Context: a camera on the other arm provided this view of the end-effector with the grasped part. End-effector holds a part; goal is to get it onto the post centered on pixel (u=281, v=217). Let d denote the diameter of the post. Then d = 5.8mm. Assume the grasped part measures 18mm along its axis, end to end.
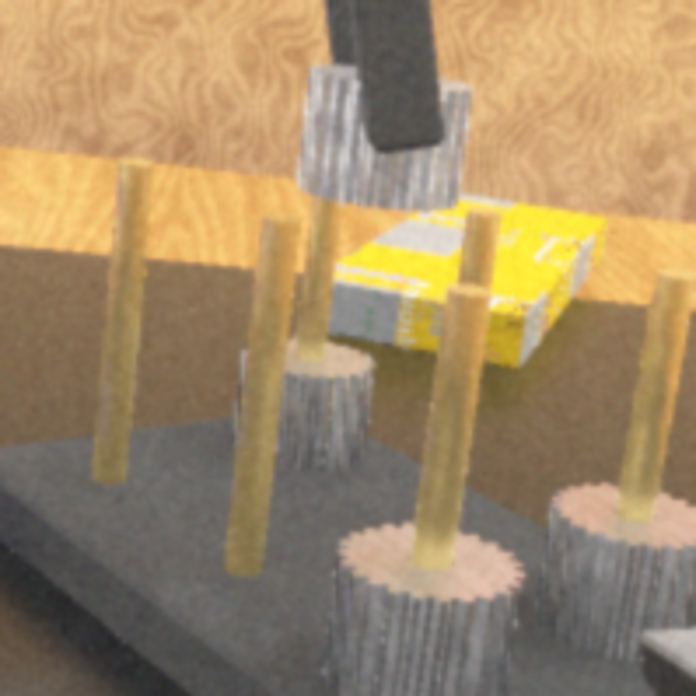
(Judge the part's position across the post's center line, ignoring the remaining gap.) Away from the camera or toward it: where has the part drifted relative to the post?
Away from it
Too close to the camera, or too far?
Too far.
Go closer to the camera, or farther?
Closer.
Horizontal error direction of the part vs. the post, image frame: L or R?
R
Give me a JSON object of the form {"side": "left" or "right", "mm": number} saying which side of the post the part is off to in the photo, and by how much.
{"side": "right", "mm": 13.8}
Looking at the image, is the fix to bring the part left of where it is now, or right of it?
The fix is to bring it left.
